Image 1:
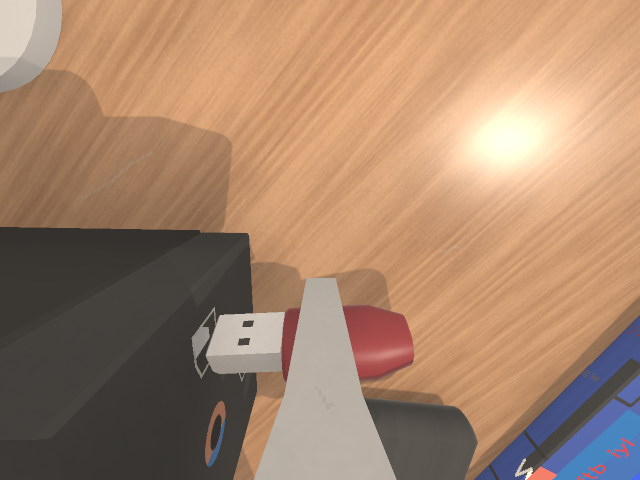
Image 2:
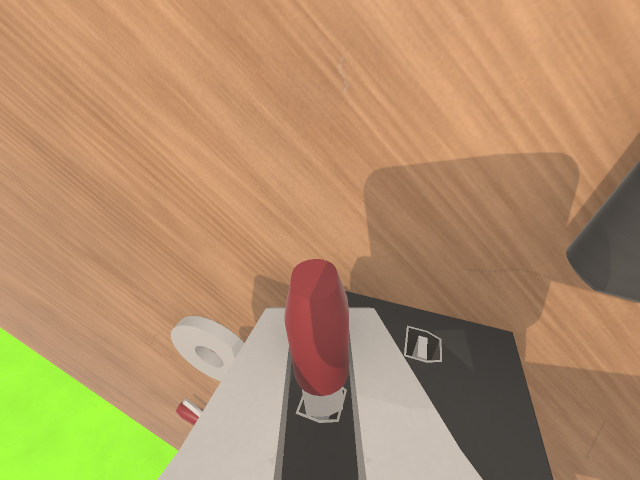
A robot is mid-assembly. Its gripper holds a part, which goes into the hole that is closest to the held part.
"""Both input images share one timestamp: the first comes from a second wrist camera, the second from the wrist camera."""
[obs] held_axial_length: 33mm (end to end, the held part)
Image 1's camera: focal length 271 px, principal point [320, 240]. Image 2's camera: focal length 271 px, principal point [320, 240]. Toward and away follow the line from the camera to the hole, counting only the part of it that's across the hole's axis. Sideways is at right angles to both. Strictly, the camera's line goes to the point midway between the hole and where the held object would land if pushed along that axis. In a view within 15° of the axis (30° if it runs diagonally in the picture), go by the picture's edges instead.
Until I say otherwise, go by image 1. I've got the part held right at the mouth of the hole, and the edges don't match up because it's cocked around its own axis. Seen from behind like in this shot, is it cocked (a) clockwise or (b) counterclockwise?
b
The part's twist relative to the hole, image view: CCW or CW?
CCW
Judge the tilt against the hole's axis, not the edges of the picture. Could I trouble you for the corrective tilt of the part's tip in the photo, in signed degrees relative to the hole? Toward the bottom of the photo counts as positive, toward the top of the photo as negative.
-3°
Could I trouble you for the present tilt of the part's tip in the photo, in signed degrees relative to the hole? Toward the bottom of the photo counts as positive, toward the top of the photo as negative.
+3°
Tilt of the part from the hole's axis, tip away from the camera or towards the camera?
away
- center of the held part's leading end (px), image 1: [217, 347]
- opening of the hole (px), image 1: [206, 343]
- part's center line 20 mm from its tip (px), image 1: [332, 341]
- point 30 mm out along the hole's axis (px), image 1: [377, 345]
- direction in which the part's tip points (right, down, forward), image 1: [-1.00, 0.05, 0.00]
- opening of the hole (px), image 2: [323, 398]
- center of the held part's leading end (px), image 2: [324, 396]
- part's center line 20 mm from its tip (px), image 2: [319, 334]
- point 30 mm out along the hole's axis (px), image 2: [324, 301]
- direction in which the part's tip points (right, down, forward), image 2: [0.06, 0.84, 0.55]
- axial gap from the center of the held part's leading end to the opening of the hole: 2.0 mm
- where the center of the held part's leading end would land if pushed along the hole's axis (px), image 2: [324, 400]
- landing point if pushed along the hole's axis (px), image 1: [205, 346]
